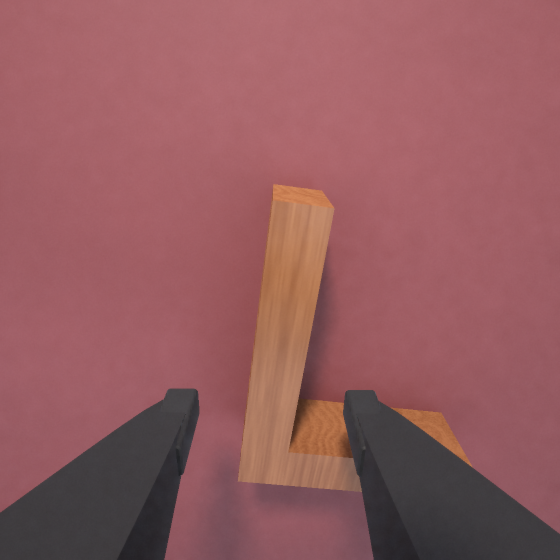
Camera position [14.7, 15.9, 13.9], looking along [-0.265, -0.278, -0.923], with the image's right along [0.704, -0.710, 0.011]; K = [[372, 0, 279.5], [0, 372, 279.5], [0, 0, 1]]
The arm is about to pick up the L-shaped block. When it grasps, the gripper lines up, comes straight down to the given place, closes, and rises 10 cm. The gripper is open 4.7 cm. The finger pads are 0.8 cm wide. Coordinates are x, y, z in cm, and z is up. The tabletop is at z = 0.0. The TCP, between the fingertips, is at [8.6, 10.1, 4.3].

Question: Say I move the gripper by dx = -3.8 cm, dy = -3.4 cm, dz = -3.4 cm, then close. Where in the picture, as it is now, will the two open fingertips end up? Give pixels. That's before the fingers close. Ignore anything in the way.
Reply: [217, 438] and [318, 439]

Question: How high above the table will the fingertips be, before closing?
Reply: 0.9 cm

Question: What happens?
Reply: A finger hits the L-shaped block on the way in.
